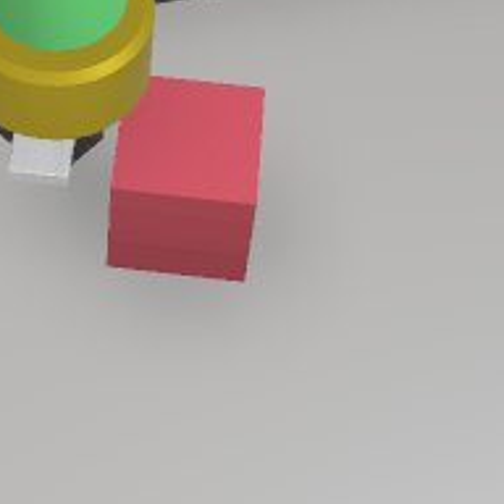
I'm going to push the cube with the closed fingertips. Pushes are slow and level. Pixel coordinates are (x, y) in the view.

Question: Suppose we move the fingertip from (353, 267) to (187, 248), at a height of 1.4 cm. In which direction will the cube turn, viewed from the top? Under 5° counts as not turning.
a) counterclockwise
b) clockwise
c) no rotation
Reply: b
